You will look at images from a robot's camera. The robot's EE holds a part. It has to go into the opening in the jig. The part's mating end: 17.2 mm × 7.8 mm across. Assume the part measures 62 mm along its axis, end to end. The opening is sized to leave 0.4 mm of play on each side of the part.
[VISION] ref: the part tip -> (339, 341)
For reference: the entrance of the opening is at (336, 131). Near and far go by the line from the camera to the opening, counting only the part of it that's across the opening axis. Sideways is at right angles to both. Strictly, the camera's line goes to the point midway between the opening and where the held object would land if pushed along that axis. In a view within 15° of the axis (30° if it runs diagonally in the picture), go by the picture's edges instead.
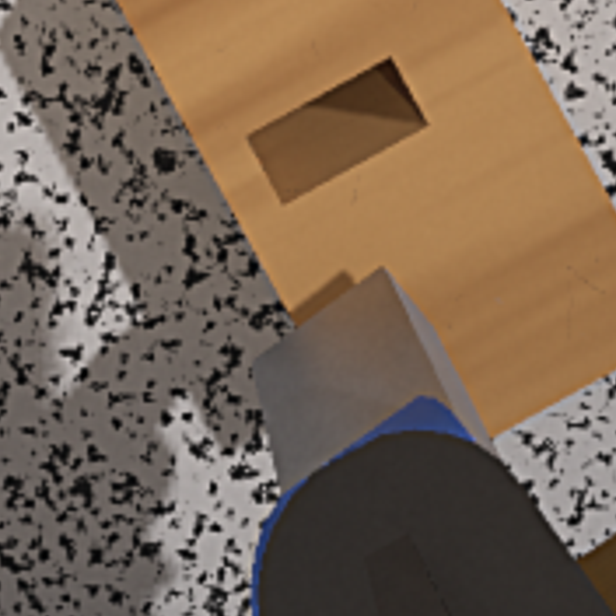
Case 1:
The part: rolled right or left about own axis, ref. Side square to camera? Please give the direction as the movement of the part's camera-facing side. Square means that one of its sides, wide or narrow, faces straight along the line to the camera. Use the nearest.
left
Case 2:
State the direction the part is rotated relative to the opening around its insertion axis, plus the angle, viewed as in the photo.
counterclockwise, 10°
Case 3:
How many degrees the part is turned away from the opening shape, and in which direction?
10° counterclockwise
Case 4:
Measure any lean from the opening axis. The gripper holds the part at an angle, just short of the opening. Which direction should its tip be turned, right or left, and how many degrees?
Left, 4 degrees
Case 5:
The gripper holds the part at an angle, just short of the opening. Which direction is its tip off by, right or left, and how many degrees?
Right, 4 degrees
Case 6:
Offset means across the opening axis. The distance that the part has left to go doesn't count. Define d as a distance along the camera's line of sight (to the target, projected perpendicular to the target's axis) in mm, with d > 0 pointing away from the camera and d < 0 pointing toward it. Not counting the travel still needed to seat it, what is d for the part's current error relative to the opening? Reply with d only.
16.1
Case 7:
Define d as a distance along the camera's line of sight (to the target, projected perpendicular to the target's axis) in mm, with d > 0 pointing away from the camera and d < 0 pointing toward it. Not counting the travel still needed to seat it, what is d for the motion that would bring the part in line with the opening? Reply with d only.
-16.1
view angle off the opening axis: 28°
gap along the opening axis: 5.2 mm
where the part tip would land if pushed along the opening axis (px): (325, 310)
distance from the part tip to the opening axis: 19.5 mm
